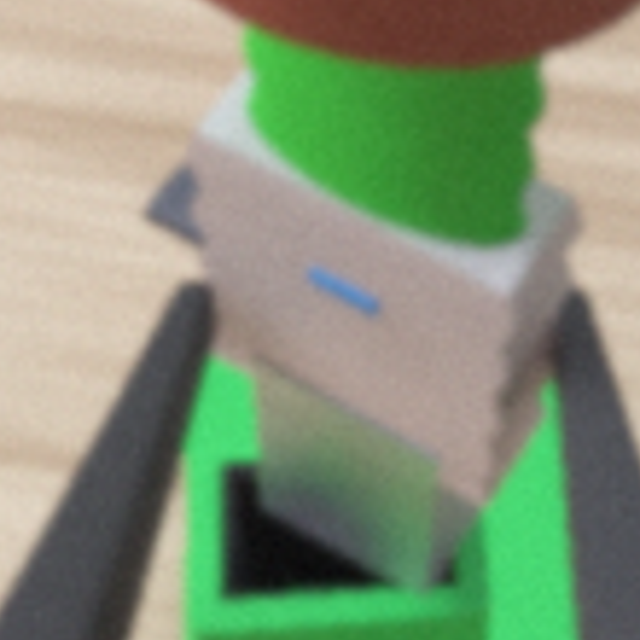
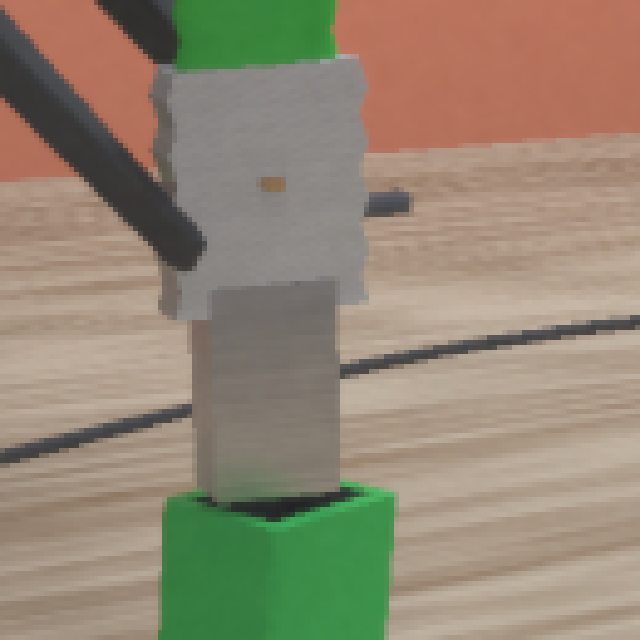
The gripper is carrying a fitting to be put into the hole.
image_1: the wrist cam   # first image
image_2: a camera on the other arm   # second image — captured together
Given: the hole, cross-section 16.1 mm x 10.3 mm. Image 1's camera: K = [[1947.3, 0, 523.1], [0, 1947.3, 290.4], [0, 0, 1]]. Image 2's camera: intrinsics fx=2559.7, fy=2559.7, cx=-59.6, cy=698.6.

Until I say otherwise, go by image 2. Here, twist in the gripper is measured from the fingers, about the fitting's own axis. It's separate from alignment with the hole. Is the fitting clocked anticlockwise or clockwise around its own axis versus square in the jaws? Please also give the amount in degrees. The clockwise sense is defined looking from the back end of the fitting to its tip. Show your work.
Across its tip, its midline runs from [208, 496] to [325, 483]
Square in the fingers, that would run from [224, 502] to [308, 477]
So it's rolled about 30° clockwise
=> 30° clockwise

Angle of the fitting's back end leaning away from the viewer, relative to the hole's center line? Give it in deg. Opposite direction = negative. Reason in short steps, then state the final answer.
If it were straight, the fitting would be seen about 75° from end-on
It's seen about 75° from end-on
Its back end leans 75 - 75 = 0°
=> 0

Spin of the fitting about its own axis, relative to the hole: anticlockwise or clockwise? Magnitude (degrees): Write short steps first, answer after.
Across its tip, its midline runs from [208, 496] to [325, 483]
Matched to the hole, that would run from [228, 503] to [304, 476]
So it's rolled about 35° clockwise
=> 35° clockwise

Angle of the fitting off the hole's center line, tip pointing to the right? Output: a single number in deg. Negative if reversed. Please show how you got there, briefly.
Tip at [267, 489]
50 mm back along its center line: [255, 24]
If it were straight, that would be at [292, 24]
The difference has a component of 36.9 px to the left
At about 9.67 px/mm, that's 36.9 / 9.67 = 3.8 mm
Its back end leans asin(3.8 / 50) = 4° that way, so its tip points to the right
=> +4

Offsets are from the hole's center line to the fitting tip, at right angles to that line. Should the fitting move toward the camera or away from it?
away

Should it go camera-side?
No.

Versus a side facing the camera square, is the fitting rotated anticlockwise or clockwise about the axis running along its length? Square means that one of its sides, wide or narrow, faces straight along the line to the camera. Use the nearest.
Anticlockwise
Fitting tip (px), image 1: [372, 510]
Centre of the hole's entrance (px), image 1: [336, 522]
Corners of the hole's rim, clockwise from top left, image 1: [229, 469], [438, 456], [447, 577], [230, 592]
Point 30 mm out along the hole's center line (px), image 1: [314, 301]
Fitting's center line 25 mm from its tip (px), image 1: [378, 349]
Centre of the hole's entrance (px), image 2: [281, 496]
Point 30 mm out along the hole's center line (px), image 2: [296, 226]
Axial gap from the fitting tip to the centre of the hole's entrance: 1.3 mm
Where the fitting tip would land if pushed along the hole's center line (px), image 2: [266, 501]
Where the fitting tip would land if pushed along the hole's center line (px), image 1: [372, 519]

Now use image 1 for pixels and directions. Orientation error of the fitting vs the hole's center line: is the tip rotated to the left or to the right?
Left

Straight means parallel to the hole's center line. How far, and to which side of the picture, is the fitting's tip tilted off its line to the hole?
2° to the left
